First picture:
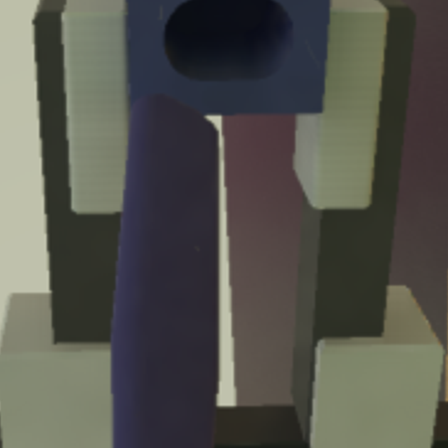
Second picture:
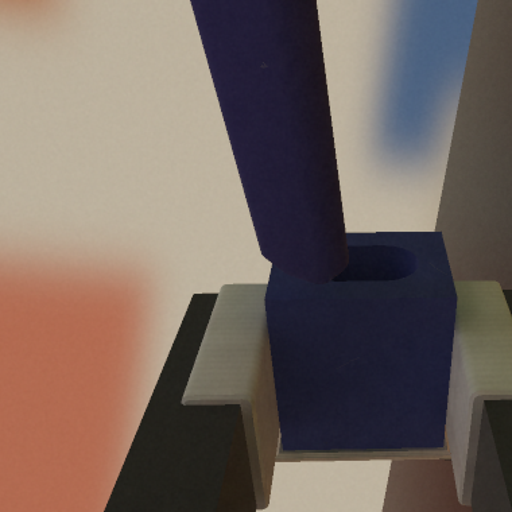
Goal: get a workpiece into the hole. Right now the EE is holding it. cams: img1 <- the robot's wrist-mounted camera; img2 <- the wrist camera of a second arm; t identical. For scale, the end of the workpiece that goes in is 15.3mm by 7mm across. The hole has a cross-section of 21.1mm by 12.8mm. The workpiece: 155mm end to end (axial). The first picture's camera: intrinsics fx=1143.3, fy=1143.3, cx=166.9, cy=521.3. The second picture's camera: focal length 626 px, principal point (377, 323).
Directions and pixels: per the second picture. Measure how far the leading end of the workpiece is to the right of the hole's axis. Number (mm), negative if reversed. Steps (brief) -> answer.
Leading end at (307, 270), hole at (360, 262)
Gap along the axis ≈ 4.5 mm
Pushed straight in, it lands at (309, 293)
Its miss has a component of 52.6 px to the left
Scale that way ≈ 5.71 px/mm
Offset = 52.6 / 5.71 = 9.2 mm
Answer: -9.2
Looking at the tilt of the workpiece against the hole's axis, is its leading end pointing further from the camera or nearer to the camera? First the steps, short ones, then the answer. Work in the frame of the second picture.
If it were straight, the workpiece would be seen about 59° from end-on
It's seen about 44° from end-on
Its tail end leans 59 - 44 = 15° nearer to the camera, so its leading end points further from the camera
Answer: further
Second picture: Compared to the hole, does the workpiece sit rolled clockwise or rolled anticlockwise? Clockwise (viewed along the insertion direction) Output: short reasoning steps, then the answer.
Across its leading end, its midline runs from (283, 262) to (332, 278)
Matched to the hole, that would run from (279, 272) to (335, 268)
So it's rolled about 28° clockwise
Answer: clockwise
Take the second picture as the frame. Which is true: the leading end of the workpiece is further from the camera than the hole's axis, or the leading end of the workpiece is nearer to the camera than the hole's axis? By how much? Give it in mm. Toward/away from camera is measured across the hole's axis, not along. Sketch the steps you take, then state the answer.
The second picture: leading end at (307, 270), hole at (360, 262)
The first picture: leading end at (175, 112), hole at (228, 39)
Let g be the gap along the axis, d the offset away from the second picture's camera, and s the offset to the right in the second picture
s ≈ -9.2 mm
In the second picture it looks -1.2 mm out along the axis: 0.87 g + 0.5 d + 0.02 s = -1.2
In the first picture it looks 6.8 mm out along the axis: 0.22 g - 0.91 d + 0.34 s = 6.8
Solving: g = 4.5 mm, d = -9.8 mm
Answer: nearer, 9.8 mm
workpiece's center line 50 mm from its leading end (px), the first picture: (167, 314)
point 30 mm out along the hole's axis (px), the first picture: (246, 86)
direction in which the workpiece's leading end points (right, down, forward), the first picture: [0.03, -0.77, 0.63]
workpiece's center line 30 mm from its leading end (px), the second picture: (274, 108)
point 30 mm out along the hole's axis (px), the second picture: (358, 93)
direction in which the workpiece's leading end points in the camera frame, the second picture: [0.05, 0.62, 0.78]
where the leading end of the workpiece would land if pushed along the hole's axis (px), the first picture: (174, 105)
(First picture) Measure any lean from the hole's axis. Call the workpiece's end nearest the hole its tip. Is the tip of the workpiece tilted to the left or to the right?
The tip is tilted to the right.
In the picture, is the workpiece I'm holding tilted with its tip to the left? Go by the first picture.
No
